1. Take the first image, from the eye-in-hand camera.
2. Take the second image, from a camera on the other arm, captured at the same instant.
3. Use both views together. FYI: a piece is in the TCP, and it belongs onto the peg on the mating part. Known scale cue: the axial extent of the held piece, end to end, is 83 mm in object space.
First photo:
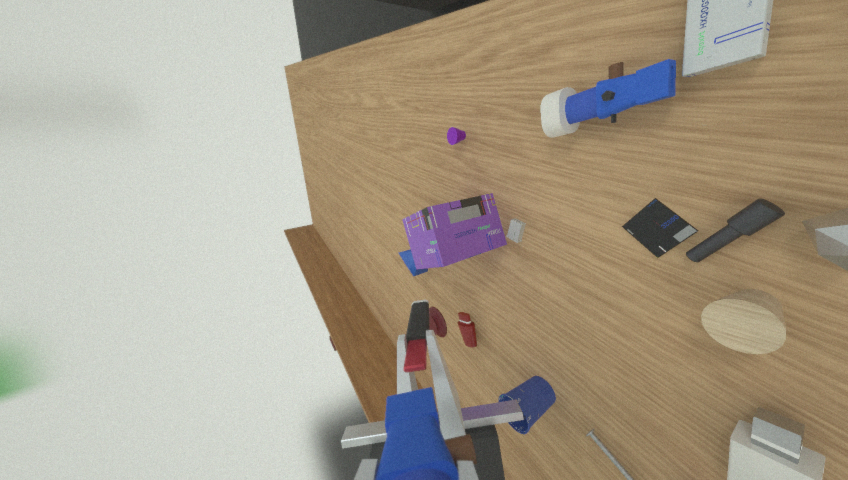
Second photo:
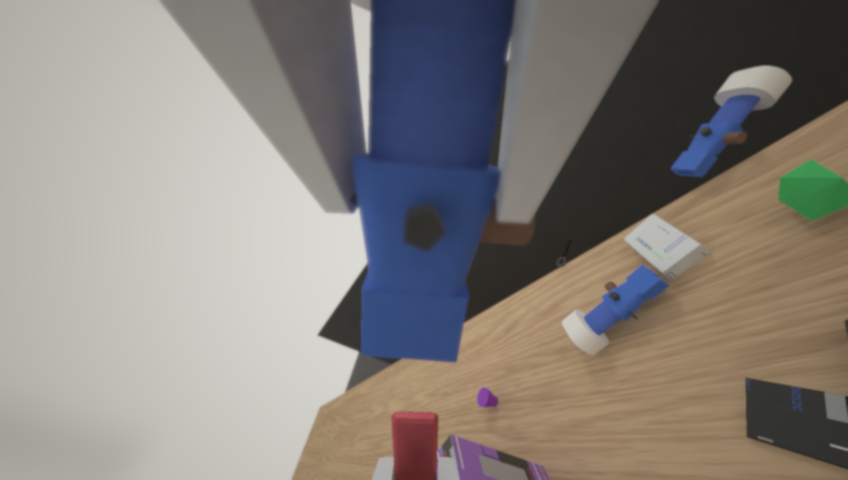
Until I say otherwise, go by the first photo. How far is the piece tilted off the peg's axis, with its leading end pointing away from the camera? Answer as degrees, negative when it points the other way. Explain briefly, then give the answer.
If it were straight, the piece would be seen about 33° from end-on
It's seen about 34° from end-on
Its tail end leans 34 - 33 = 1° farther from the camera, so its leading end points closer to the camera
=> -1
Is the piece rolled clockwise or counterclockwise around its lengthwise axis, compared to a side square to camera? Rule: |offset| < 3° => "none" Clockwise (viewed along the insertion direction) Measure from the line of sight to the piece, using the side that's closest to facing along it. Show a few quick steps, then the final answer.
Across its leading end, its midline runs from (388, 408) to (434, 398)
Square to the camera, that would run from (388, 405) to (434, 400)
So it's rolled about 6° counterclockwise
=> counterclockwise
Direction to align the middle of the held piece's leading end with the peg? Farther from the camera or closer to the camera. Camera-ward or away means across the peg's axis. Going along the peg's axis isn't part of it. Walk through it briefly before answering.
The first photo: leading end at (411, 403), peg at (414, 369)
The second photo: leading end at (410, 341), peg at (414, 415)
Let g be the gap along the axis, d the offset away from the first photo's camera, and s the offset to the right in the first photo
s ≈ -0.2 mm
In the first photo it looks 14.2 mm out along the axis: 0.46 g + 0.89 d = 14.2
In the second photo it looks 14.9 mm out along the axis: 0.61 g - 0.75 d - 0.23 s = 14.9
Solving: g = 26.9 mm, d = 2.1 mm
=> closer
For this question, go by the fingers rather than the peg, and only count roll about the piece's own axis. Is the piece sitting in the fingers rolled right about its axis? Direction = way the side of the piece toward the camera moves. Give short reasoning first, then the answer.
Across its leading end, its midline runs from (388, 408) to (434, 398)
Square in the fingers, that would run from (388, 404) to (434, 402)
So it's rolled about 10° left
=> no
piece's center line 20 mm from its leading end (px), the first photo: (413, 436)
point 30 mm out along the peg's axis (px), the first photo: (412, 403)
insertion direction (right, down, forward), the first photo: [0.01, -0.04, 1.00]
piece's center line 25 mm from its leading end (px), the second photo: (419, 245)
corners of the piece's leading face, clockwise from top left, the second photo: (370, 322), (452, 328), (457, 364), (360, 356)
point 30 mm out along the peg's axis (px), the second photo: (413, 325)
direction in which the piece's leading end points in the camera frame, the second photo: [-0.09, 0.92, 0.37]
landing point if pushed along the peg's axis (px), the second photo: (412, 422)
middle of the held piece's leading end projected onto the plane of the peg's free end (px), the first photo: (414, 372)
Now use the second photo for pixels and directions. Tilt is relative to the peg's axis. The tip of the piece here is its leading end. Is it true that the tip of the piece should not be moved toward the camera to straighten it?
No
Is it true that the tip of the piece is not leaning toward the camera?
Yes
